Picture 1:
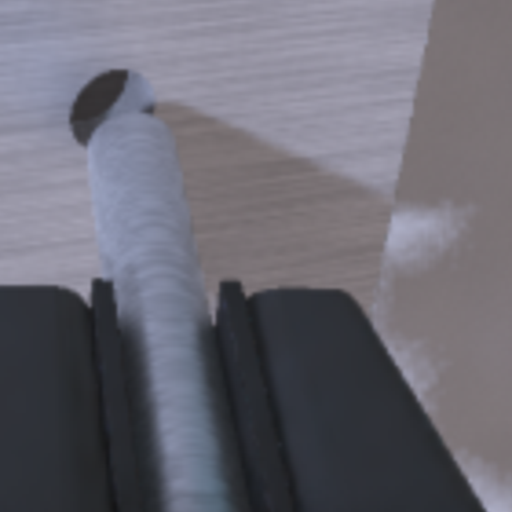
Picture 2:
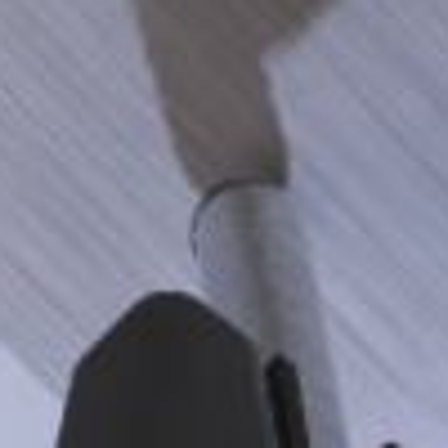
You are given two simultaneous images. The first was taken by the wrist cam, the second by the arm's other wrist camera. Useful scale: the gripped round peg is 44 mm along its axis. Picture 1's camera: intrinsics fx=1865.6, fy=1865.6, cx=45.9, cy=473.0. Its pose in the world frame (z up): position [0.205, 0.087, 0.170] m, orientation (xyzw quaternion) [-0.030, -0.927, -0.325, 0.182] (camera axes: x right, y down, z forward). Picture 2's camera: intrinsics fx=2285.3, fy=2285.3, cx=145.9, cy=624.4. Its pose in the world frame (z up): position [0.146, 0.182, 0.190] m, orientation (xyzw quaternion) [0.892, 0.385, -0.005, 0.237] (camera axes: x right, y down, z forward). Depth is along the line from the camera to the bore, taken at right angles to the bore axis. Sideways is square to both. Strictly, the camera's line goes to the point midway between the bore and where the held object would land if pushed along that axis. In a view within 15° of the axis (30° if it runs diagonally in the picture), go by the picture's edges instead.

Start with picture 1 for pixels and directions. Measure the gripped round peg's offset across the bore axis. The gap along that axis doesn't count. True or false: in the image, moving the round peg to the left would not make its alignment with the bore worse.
False
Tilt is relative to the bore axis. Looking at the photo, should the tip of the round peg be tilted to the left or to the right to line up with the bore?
To the left.
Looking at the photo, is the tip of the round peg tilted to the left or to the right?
To the right.
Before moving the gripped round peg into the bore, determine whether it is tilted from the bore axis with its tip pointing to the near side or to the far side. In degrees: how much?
far side, 12.1°
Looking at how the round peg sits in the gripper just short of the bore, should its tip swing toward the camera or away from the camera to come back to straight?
Its tip should swing 12.1° toward the camera.
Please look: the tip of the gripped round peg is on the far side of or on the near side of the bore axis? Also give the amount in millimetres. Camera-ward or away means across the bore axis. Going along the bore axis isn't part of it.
far side, 1.0 mm
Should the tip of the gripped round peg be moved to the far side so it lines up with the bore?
no
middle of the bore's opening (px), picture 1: (112, 111)
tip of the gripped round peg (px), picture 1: (132, 153)
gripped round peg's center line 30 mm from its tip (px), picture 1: (176, 423)
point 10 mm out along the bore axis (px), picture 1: (173, 183)
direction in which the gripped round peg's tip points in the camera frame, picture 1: [-0.04, -0.62, 0.79]
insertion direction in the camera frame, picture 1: [-0.36, -0.59, 0.72]
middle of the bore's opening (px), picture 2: (244, 233)
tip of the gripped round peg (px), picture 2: (250, 234)
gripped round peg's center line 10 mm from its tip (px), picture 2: (266, 329)
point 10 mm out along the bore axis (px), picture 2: (214, 285)
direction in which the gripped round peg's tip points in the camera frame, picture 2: [-0.04, -0.62, 0.79]
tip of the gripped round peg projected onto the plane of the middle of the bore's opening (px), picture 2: (260, 217)
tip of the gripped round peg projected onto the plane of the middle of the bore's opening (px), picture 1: (111, 128)
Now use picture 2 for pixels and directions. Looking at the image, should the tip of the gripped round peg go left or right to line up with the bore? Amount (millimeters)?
left, 0.3 mm
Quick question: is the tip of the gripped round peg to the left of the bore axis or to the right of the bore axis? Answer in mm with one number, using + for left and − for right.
-0.3
